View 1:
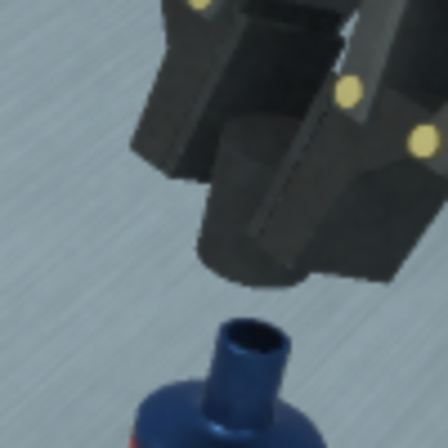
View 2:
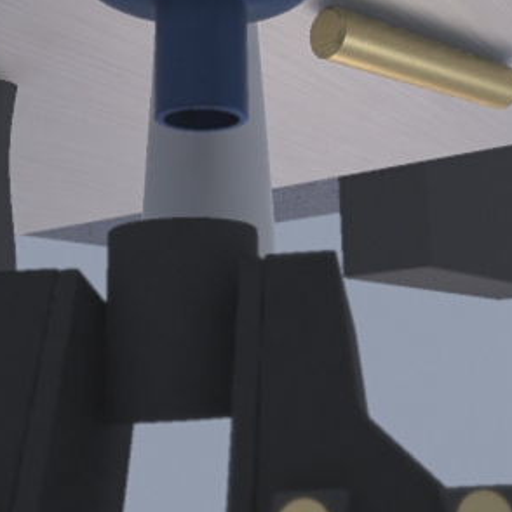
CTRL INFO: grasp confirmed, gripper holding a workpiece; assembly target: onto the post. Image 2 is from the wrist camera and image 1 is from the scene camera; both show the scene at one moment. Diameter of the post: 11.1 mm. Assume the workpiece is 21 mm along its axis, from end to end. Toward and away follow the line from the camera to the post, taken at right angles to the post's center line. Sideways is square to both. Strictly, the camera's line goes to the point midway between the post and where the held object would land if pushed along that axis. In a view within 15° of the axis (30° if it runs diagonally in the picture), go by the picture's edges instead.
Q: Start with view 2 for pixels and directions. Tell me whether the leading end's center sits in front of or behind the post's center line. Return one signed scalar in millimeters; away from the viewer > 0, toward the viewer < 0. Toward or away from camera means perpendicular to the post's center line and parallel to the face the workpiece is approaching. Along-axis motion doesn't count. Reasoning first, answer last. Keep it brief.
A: View 2: leading end at [184, 230], post at [202, 120]
View 1: leading end at [252, 260], post at [255, 336]
Let g be the gap along the axis, d the offset away from view 2's camera, and s the offset to the right in view 2
s ≈ -2.1 mm
In view 2 it looks 12.9 mm out along the axis: 0.96 g + 0.3 d = 12.9
In view 1 it looks -3.0 mm across the axis (right is positive): -0.84 d + 0.54 s = -3.0
Solving: g = 12.7 mm, d = 2.2 mm
So: 2.2
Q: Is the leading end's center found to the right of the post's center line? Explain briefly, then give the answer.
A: Leading end at [184, 230], post at [202, 120]
Gap along the axis ≈ 12.9 mm
Pushed straight on, it lands at [183, 125]
Its miss has a component of 18.1 px to the left
Scale that way ≈ 8.5 px/mm
Offset = 18.1 / 8.5 = 2.1 mm
So: No
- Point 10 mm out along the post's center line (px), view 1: [268, 282]
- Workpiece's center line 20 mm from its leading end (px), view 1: [279, 148]
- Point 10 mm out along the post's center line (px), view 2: [202, 202]
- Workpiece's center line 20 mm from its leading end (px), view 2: [184, 407]
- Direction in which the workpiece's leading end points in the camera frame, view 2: [-0.05, -0.97, 0.26]
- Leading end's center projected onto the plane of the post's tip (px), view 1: [235, 329]
